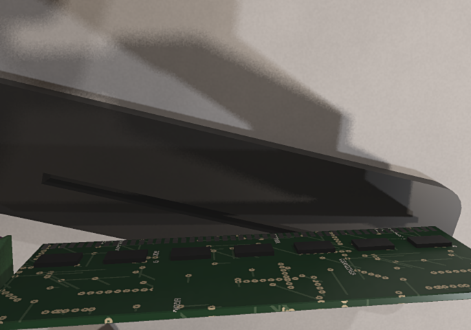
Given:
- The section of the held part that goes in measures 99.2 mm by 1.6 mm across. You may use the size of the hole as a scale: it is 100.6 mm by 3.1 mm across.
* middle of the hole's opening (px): (230, 219)
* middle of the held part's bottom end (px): (249, 237)
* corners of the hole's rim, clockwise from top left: (47, 173), (401, 251), (398, 260), (46, 184)
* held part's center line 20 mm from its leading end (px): (259, 268)
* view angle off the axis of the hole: 20°
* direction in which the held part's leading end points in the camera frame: [-0.13, -0.18, 0.97]
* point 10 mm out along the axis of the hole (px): (230, 232)
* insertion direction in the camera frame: [-0.05, -0.23, 0.97]
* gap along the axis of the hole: 9.4 mm
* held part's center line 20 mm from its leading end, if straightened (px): (252, 273)
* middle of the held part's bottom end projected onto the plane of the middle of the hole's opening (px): (249, 224)
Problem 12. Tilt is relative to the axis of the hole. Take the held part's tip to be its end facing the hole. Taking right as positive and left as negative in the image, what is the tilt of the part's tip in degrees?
-5°
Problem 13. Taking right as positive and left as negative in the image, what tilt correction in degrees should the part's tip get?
5°
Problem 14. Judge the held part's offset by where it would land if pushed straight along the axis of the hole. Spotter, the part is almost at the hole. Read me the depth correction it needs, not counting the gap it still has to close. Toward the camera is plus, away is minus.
+1.4 mm
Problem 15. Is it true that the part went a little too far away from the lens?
Yes
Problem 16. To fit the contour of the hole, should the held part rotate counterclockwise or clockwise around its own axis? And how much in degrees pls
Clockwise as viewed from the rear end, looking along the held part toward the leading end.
14° clockwise
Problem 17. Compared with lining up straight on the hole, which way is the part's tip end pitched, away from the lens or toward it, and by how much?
Away from the lens, 3°
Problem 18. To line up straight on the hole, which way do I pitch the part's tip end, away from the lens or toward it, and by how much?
Toward the lens, 3°
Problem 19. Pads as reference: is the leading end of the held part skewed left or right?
left
